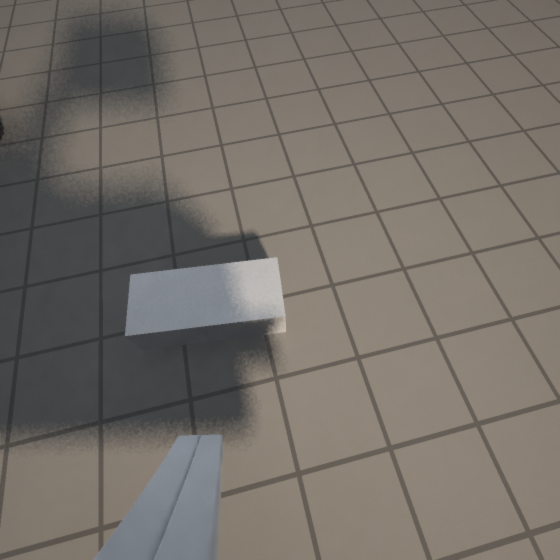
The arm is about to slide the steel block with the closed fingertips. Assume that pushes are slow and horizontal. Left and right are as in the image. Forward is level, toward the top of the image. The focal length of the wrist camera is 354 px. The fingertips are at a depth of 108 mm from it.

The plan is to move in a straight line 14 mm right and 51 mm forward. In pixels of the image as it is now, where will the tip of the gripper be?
(252, 291)

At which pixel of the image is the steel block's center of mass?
(209, 303)

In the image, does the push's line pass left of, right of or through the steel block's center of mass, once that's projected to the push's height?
Right of it

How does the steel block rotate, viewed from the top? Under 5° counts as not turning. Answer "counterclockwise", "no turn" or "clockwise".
counterclockwise

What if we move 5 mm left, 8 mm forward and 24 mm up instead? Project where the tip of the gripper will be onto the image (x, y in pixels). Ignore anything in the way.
(165, 401)

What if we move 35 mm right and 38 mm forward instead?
(310, 322)

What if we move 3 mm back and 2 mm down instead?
(200, 452)
